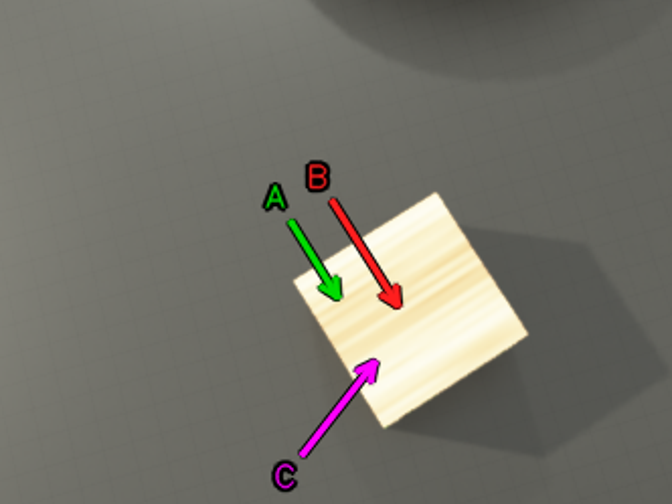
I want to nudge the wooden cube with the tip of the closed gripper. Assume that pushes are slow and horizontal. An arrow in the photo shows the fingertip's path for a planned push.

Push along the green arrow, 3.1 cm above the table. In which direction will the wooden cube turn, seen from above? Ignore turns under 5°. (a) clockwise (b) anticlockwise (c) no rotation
b
